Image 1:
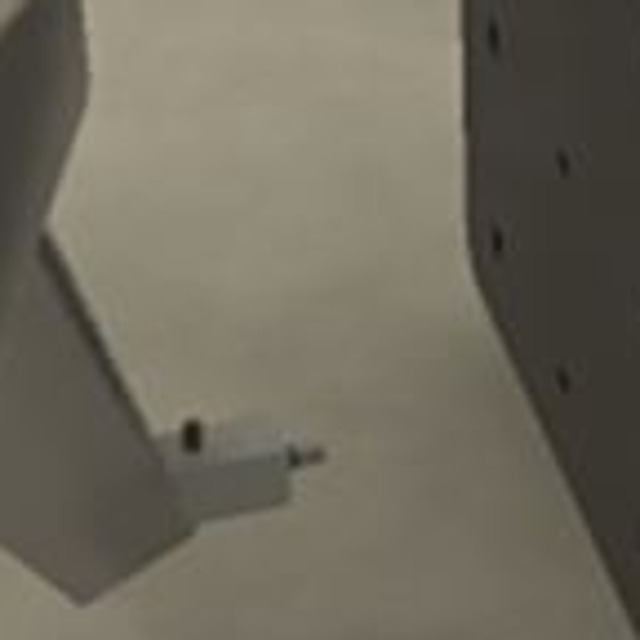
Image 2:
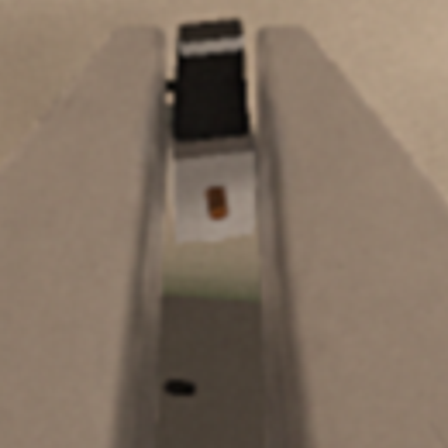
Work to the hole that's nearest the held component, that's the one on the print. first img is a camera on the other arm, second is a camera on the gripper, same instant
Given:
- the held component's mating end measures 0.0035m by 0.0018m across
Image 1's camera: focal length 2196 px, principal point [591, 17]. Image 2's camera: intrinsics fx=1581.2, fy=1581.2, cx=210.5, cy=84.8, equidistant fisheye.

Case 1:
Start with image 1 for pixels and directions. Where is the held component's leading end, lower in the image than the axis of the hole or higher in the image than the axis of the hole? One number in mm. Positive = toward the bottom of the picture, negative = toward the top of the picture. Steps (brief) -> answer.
Leading end at [320, 450], hole at [563, 381]
Gap along the axis ≈ 27.0 mm
Pushed straight in, it lands at [563, 403]
Its miss has a component of 21.8 px toward the bottom of the picture
Scale that way ≈ 9.34 px/mm
Offset = 21.8 / 9.34 = 2.3 mm
=> 2.3
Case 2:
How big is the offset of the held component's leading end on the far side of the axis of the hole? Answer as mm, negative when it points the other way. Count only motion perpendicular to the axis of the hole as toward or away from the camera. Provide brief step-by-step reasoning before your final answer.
Image 1: leading end at [320, 450], hole at [563, 381]
Image 2: leading end at [210, 234], hole at [179, 387]
Let g be the gap along the axis, d the offset away from image 1's camera, and s the offset downward in image 1
s ≈ 2.3 mm
In image 1 it looks 26.7 mm out along the axis: 0.97 g + 0.23 d = 26.7
In image 2 it looks -0.8 mm across the axis (right is positive): 0.63 d - 0.78 s = -0.8
Solving: g = 27.2 mm, d = 1.6 mm
=> 1.6
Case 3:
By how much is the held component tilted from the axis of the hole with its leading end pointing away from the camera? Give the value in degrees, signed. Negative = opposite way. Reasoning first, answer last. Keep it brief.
If it were straight, the held component would be seen about 83° from end-on
It's seen about 73° from end-on
Its back end leans 83 - 73 = 10° nearer to the camera, so its leading end points further from the camera
=> 10
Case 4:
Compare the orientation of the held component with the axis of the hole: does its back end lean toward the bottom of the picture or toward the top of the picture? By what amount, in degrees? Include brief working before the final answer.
Leading end at [320, 450]
10 mm back along its center line: [229, 468]
If it were straight, that would be at [226, 468]
The difference has a component of 0.9 px toward the bottom of the picture
At about 9.76 px/mm, that's 0.9 / 9.76 = 0.1 mm
Its back end leans asin(0.1 / 10) = 1° that way, so its leading end points toward the top of the picture
=> down, 1 deg
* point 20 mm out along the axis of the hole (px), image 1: [383, 415]
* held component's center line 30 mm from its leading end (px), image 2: [210, 65]
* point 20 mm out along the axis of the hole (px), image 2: [203, 293]
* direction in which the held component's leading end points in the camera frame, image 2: [0.00, 0.58, 0.81]
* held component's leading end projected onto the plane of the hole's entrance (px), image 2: [178, 367]
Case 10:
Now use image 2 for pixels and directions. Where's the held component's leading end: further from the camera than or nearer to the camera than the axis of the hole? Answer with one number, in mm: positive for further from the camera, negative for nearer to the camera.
2.8
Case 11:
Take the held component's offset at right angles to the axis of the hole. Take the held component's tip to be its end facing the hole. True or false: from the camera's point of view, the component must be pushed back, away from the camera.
False
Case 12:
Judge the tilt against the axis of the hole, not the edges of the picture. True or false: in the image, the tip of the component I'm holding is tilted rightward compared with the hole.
True
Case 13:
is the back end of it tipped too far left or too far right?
left
